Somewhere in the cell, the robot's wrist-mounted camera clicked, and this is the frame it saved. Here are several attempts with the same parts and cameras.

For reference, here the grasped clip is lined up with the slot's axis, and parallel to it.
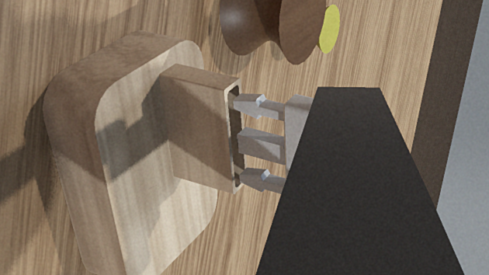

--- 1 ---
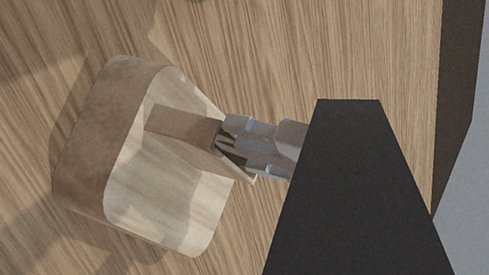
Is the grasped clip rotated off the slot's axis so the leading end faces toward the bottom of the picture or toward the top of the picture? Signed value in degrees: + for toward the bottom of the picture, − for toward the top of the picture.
0

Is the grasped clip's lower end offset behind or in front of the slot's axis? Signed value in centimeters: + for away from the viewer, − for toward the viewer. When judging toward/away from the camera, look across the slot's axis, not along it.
-0.55

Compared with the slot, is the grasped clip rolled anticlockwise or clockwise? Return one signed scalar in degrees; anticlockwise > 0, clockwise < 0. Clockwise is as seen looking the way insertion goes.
-9

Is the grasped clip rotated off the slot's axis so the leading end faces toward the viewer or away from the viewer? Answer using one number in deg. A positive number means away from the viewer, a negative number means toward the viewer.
-3

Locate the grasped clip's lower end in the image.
(238, 143)

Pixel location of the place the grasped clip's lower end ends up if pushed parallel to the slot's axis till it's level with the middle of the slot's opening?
(233, 142)
